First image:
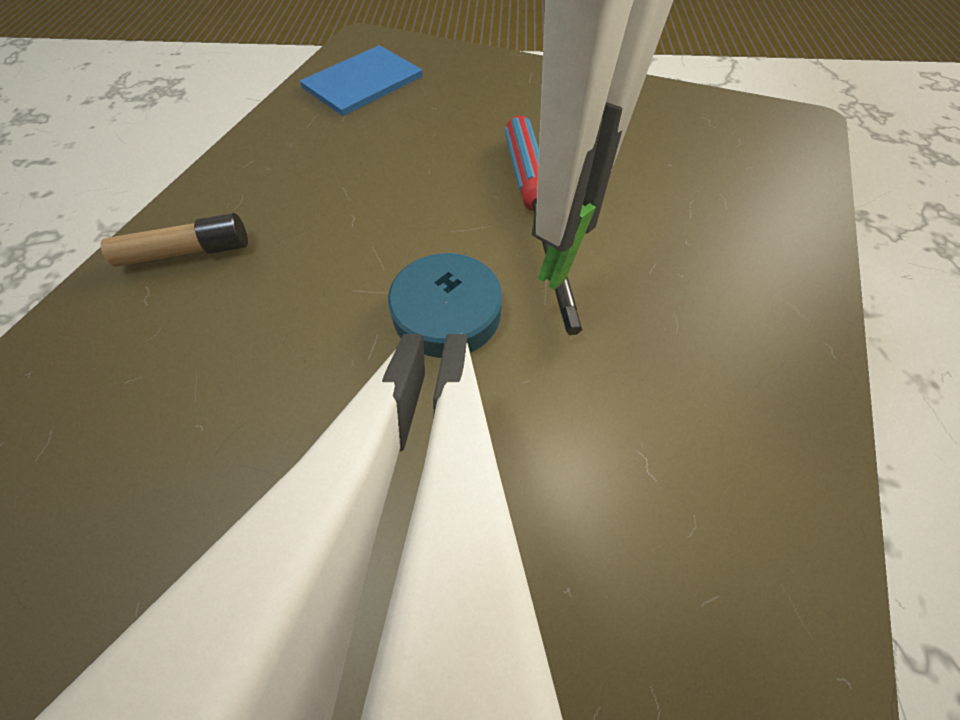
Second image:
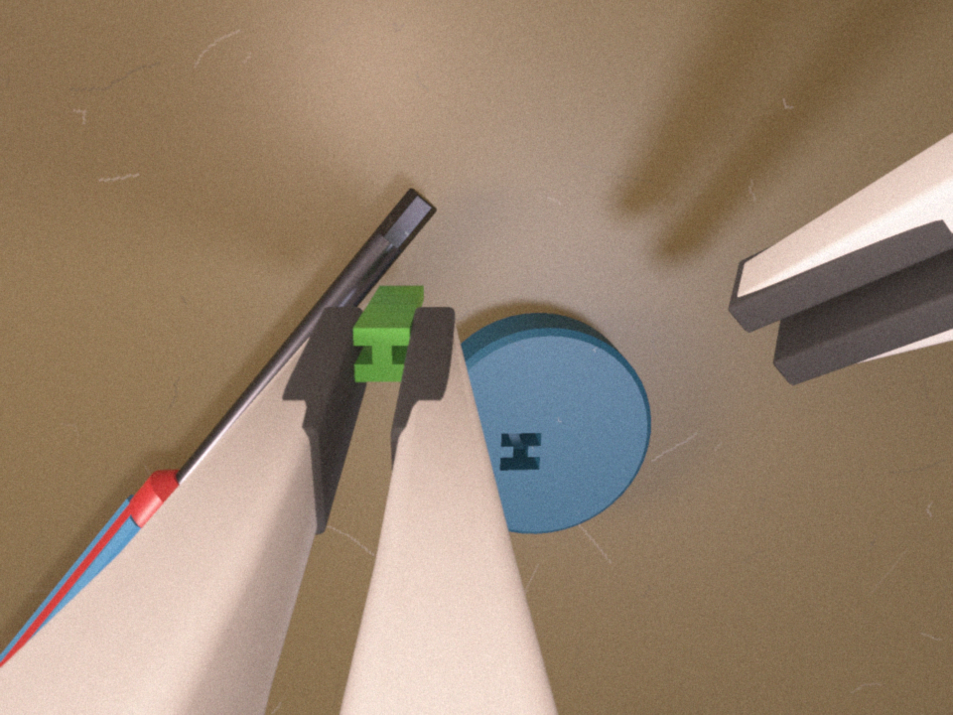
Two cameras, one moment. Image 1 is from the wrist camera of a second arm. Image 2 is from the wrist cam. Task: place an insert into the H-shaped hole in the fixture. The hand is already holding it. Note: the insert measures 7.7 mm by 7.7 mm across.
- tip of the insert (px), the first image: [551, 279]
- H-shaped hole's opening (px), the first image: [448, 282]
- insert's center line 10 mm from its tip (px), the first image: [558, 259]
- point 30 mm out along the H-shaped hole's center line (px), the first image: [442, 223]
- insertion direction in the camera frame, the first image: [0.00, 0.51, 0.86]
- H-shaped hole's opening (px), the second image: [520, 451]
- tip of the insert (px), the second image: [402, 306]
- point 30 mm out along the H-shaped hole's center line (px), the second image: [551, 528]
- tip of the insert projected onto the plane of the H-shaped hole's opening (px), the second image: [400, 296]
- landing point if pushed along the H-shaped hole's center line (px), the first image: [548, 292]
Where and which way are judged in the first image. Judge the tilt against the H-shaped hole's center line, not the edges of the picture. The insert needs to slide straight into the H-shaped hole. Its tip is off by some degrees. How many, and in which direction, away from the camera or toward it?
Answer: 3 degrees, toward the camera.
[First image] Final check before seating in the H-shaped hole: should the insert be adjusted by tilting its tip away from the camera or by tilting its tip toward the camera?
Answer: It should be adjusted by tilting its tip 3° away from the camera.
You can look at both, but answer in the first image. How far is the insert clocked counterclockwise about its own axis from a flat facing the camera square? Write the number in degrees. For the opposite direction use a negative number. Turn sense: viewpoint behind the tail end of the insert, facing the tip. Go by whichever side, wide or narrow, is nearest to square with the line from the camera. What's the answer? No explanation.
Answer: -22
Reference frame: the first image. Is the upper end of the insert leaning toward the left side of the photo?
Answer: No
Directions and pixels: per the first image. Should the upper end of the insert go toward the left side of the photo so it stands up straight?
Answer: Yes
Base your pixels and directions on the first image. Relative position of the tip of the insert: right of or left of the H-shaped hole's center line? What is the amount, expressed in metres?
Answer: 0.040 m right
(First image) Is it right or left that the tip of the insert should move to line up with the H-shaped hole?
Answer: left
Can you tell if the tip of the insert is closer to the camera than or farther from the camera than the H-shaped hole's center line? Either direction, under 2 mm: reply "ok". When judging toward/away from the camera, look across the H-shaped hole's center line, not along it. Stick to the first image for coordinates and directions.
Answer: closer
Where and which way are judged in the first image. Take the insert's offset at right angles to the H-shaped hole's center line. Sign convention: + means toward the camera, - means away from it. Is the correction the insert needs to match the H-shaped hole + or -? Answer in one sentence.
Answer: The correction is -.
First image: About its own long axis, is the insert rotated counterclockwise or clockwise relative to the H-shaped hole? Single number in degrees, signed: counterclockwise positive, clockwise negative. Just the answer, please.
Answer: 2
